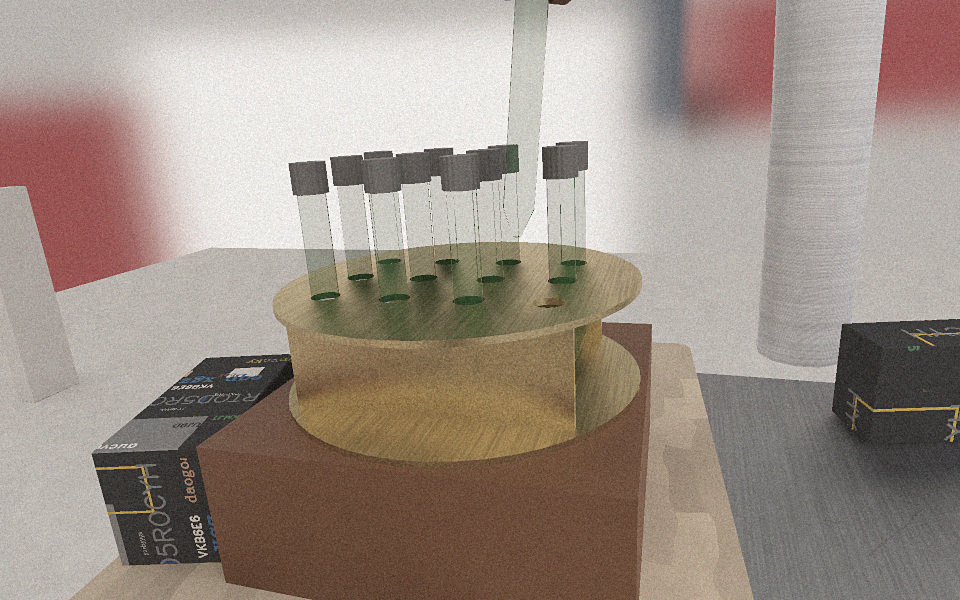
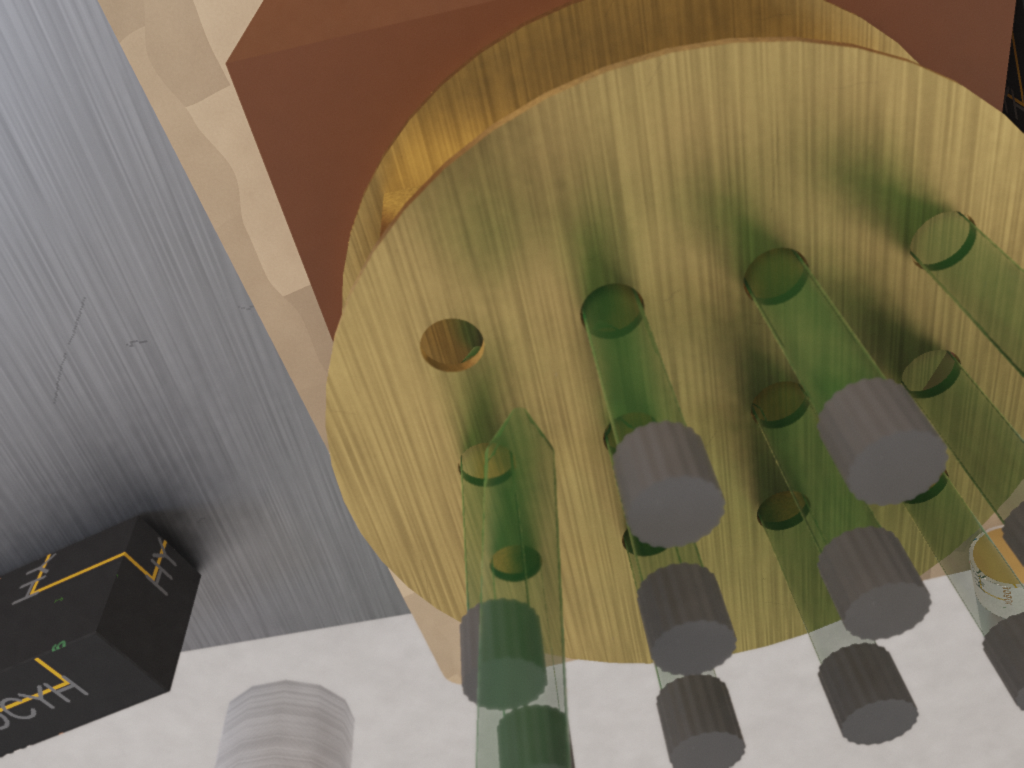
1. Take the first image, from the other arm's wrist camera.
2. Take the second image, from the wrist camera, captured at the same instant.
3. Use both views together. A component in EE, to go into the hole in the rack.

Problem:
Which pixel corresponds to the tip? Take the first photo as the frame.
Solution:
[516, 236]

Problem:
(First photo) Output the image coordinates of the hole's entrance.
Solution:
[548, 302]

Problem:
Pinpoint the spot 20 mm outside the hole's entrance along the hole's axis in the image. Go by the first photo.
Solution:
[547, 252]

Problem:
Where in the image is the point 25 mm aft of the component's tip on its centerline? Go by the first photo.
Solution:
[521, 169]

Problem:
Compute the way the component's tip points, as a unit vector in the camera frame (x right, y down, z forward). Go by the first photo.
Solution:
[-0.05, 0.97, 0.24]

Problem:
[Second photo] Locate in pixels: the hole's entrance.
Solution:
[452, 345]

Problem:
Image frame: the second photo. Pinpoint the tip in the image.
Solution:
[519, 413]

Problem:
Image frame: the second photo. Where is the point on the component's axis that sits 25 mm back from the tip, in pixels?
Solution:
[520, 522]

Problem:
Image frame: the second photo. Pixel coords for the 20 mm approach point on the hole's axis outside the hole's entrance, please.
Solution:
[454, 406]

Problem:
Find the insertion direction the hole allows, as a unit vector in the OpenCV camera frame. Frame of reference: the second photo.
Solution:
[-0.08, -0.58, 0.81]

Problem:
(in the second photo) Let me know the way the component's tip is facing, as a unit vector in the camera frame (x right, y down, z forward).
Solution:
[0.00, -0.66, 0.75]

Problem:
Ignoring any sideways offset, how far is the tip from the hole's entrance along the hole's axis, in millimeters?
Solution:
26 mm

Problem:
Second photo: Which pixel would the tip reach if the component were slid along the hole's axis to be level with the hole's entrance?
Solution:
[509, 334]

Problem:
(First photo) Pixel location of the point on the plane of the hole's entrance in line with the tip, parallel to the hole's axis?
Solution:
[519, 301]

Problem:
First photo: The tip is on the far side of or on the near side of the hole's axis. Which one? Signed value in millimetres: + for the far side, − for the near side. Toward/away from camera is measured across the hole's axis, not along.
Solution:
3

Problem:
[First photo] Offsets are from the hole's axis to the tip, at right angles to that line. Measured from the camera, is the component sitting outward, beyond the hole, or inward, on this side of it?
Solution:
Outward

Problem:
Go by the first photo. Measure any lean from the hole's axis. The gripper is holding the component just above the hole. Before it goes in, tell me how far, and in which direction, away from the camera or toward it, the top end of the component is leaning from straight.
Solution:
3 degrees, away from the camera

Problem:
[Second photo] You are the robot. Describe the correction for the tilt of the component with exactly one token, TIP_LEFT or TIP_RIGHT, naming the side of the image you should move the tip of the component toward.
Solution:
TIP_LEFT

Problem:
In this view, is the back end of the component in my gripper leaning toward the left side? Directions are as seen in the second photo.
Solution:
Yes
